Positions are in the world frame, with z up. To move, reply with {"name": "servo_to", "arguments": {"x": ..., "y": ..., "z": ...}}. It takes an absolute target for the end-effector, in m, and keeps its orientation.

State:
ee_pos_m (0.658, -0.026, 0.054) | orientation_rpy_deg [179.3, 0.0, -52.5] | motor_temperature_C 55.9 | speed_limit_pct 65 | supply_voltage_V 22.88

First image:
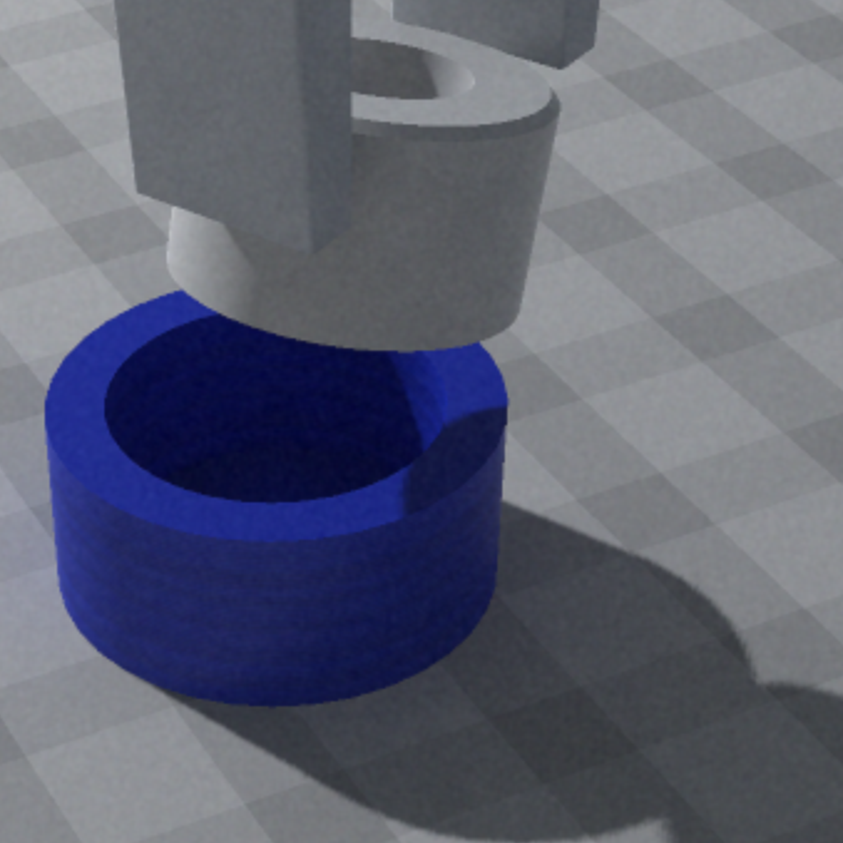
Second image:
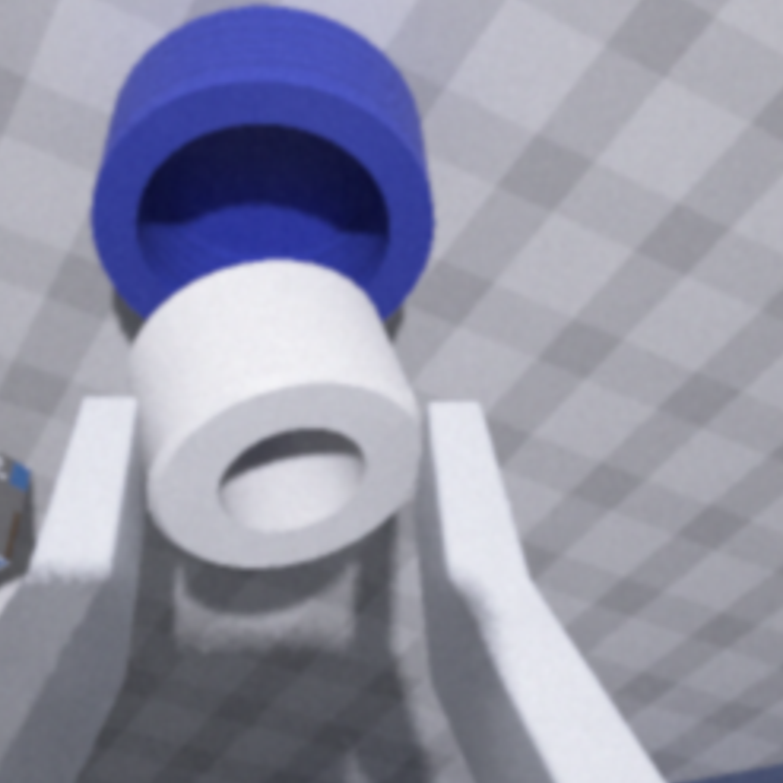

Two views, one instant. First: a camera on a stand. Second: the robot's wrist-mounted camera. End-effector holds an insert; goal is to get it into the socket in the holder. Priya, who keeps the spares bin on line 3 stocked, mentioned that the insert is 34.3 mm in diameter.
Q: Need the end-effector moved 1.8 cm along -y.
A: {"name": "servo_to", "arguments": {"x": 0.658, "y": -0.044, "z": 0.054}}
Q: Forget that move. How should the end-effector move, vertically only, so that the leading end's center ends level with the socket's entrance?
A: {"name": "servo_to", "arguments": {"x": 0.658, "y": -0.026, "z": 0.037}}
